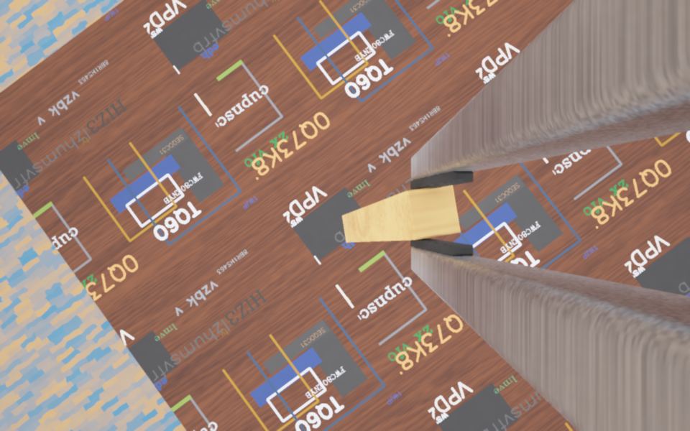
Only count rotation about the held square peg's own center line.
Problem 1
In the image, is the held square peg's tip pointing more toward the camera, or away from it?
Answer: away

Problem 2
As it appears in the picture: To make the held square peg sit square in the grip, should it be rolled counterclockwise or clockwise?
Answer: clockwise

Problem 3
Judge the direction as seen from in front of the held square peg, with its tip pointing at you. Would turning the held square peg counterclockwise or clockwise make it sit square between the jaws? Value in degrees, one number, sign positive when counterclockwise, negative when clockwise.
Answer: 8
